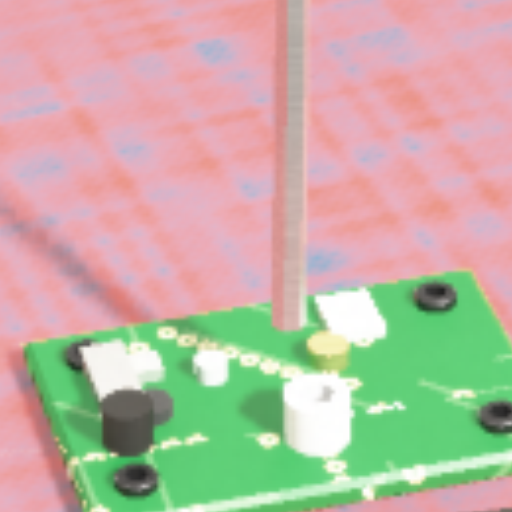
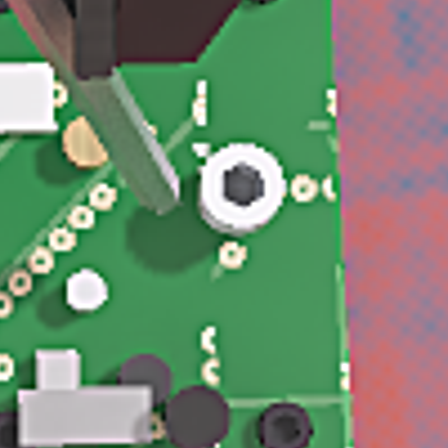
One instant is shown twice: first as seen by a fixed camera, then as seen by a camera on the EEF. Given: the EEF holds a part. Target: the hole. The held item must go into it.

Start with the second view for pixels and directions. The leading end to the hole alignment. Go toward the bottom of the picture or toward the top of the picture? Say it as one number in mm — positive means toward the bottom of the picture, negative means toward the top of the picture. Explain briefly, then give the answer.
Leading end at (160,194), hole at (242,185)
Gap along the axis ≈ 3.6 mm
Pushed straight in, it lands at (158,200)
Its miss has a component of 15.0 px toward the bottom of the picture
Scale that way ≈ 12.62 px/mm
Offset = 15.0 / 12.62 = 1.2 mm
So: -1.2
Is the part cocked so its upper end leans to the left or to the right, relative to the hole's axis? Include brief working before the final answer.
Leading end at (160,194)
30 mm back along its center line: (96,89)
If it were straight, that would be at (186,124)
The difference has a component of 88.4 px to the left
At about 15.69 px/mm, that's 88.4 / 15.69 = 5.6 mm
Its upper end leans asin(5.6 / 30) = 11° that way, so its leading end points to the right
So: left
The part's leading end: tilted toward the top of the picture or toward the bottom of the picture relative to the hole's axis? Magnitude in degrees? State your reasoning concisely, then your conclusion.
Leading end at (160,194)
30 mm back along its center line: (96,89)
If it were straight, that would be at (186,124)
The difference has a component of 38.4 px toward the top of the picture
At about 15.4 px/mm, that's 38.4 / 15.4 = 2.5 mm
Its upper end leans asin(2.5 / 30) = 5° that way, so its leading end points toward the bottom of the picture
So: down, 5°
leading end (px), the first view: (287,326)
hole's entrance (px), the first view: (316,392)
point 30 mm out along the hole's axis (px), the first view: (310,133)
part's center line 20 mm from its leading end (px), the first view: (290,137)
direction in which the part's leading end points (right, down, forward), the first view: [0.02, 0.95, 0.33]
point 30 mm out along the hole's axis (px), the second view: (283,115)
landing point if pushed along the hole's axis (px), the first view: (288,356)
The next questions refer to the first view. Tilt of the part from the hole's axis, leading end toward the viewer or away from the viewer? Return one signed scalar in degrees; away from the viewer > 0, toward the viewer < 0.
-12
